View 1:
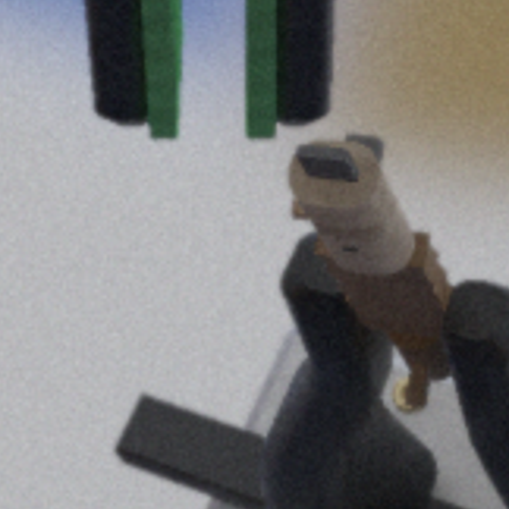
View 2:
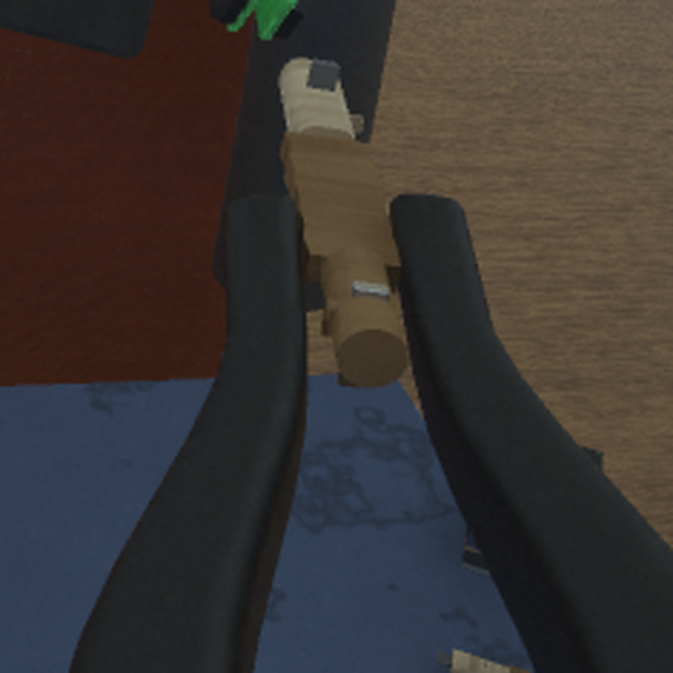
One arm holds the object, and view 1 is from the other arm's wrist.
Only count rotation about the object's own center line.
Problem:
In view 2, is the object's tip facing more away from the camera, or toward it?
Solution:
Away
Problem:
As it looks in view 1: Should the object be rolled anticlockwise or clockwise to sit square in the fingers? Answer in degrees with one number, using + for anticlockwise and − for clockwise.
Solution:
-10
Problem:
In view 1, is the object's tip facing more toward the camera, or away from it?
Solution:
Toward
